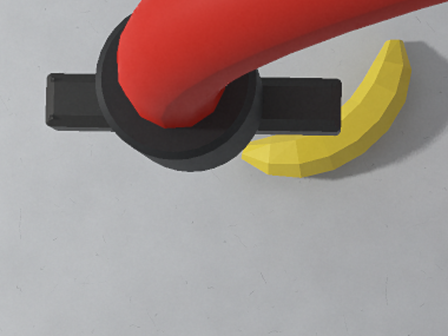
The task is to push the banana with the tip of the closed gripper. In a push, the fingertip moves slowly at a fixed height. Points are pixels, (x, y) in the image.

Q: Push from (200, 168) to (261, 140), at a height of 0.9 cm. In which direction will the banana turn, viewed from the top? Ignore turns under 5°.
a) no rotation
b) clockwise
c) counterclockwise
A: a
